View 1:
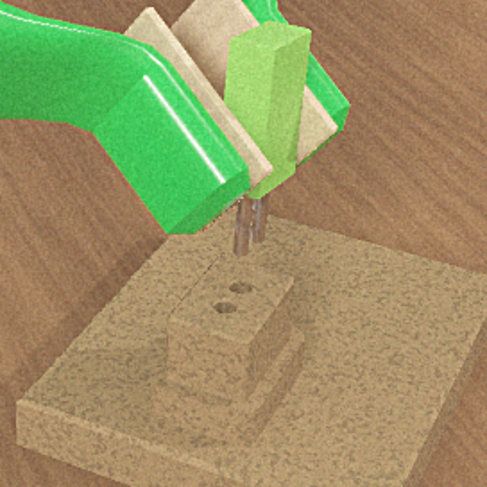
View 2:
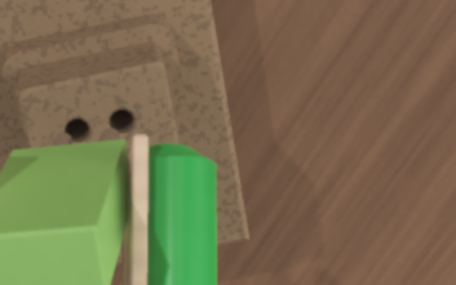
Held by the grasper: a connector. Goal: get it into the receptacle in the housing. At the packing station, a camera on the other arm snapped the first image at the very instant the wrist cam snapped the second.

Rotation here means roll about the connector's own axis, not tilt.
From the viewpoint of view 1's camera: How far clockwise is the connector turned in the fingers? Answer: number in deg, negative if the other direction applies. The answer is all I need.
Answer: -11
